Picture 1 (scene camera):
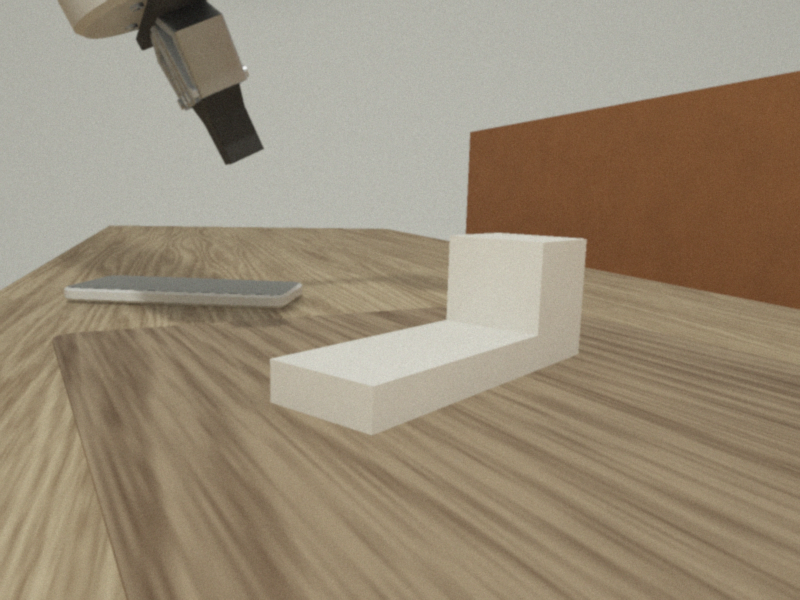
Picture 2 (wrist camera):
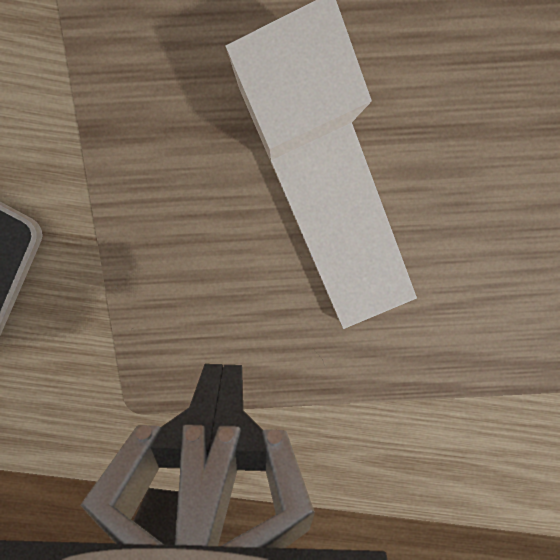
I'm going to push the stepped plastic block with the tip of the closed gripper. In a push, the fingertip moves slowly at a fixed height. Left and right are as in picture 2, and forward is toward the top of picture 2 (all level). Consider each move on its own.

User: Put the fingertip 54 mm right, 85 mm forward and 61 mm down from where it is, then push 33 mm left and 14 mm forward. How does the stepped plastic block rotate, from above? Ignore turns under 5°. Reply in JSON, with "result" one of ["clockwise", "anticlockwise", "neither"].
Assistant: {"result": "neither"}

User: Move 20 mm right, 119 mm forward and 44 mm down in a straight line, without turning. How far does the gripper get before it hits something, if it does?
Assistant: About 94 mm

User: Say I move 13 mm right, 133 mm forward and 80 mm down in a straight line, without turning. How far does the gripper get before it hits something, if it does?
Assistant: About 103 mm

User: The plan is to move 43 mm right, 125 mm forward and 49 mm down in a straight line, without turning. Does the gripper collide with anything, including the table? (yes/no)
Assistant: yes
